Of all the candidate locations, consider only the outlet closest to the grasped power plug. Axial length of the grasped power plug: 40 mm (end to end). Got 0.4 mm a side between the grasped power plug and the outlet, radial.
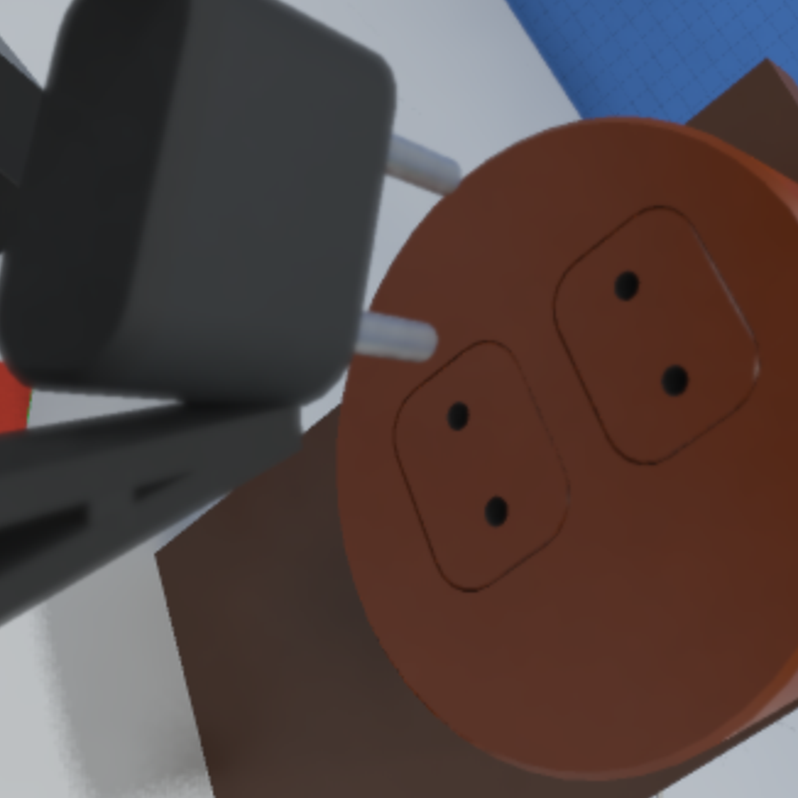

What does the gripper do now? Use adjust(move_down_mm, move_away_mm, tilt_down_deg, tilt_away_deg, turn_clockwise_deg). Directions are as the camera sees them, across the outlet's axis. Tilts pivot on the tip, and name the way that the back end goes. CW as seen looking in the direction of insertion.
adjust(3.8, 5.7, 2, 5, -35)
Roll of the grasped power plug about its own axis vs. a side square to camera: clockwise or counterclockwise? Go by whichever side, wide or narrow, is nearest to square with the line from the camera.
Counterclockwise
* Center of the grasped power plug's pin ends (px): (436, 259)
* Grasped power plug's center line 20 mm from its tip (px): (296, 218)
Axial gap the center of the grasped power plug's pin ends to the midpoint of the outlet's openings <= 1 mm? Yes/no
No
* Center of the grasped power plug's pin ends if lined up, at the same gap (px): (392, 284)
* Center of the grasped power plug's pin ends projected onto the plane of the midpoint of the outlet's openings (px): (683, 315)
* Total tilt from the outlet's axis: 5°
